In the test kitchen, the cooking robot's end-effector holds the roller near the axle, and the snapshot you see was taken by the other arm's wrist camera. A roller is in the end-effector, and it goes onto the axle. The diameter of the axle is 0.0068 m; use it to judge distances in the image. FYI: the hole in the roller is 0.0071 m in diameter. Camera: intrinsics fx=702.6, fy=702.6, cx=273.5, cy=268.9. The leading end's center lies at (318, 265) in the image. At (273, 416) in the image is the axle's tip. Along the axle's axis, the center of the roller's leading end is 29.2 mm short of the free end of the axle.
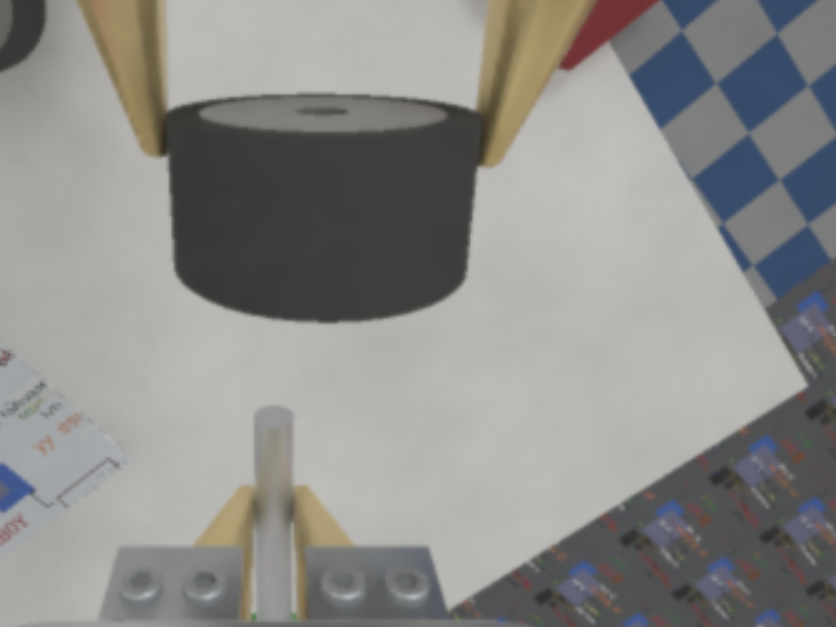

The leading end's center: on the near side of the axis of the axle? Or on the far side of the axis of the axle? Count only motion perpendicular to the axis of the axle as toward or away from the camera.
near side
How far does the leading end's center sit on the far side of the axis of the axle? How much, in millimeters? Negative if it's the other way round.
-6.2
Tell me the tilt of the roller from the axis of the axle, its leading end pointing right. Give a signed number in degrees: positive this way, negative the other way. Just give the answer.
0
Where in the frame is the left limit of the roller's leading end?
(176, 263)
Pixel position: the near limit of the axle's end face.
(273, 427)
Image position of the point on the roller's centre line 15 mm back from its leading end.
(320, 161)
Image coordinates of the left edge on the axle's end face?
(253, 415)
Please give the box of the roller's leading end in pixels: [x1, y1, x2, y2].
[174, 224, 465, 325]
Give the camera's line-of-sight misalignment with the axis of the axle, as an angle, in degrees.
57°
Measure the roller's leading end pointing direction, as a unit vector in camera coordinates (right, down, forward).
[0.00, 0.94, 0.35]
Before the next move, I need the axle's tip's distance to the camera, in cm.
12.0 cm
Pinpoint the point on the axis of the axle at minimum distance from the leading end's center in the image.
(273, 250)
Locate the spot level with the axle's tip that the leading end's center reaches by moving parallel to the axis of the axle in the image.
(314, 438)
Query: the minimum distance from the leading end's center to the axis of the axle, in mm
9.1 mm
